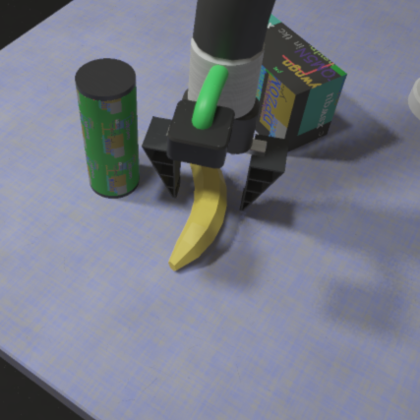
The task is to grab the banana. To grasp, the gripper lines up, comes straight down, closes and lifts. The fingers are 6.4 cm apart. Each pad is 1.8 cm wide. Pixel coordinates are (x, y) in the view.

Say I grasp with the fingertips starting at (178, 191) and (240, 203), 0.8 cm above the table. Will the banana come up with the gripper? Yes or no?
Yes
